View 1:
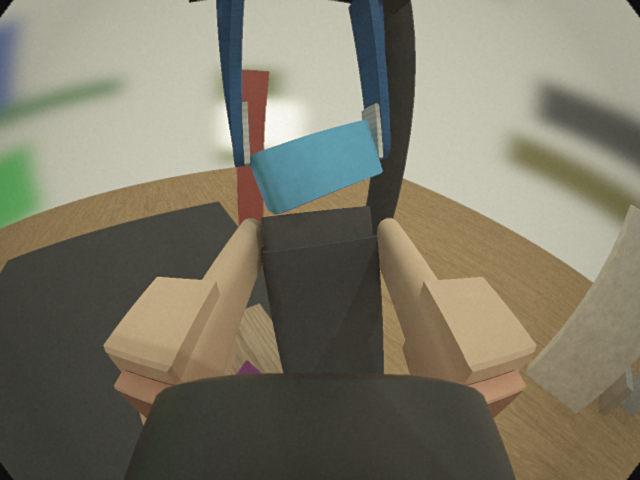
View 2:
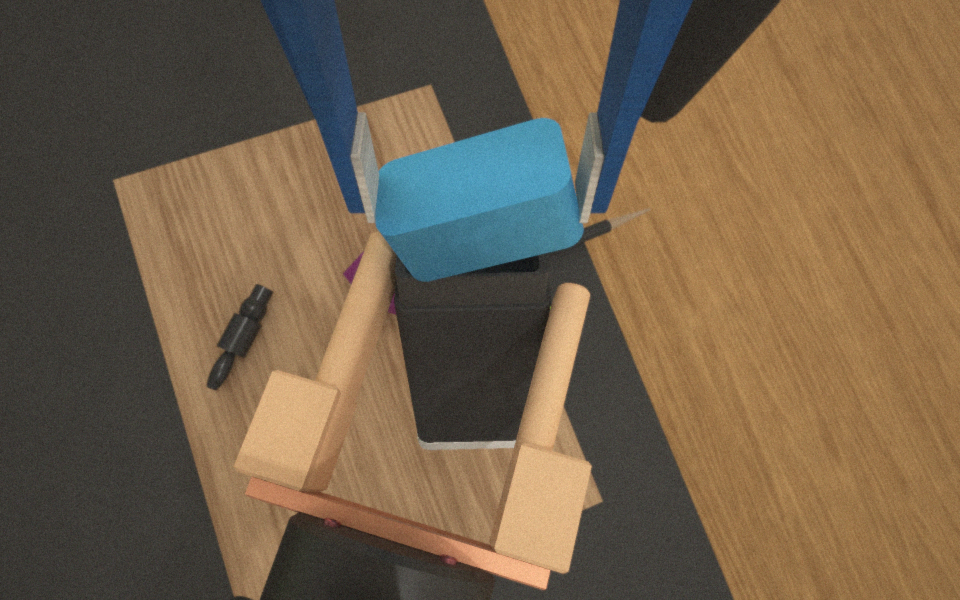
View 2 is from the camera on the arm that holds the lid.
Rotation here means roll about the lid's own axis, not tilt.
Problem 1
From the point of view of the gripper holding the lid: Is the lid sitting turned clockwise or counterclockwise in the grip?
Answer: Counterclockwise
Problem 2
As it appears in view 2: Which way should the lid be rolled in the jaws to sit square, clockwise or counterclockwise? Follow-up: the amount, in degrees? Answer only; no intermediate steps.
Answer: 6° clockwise
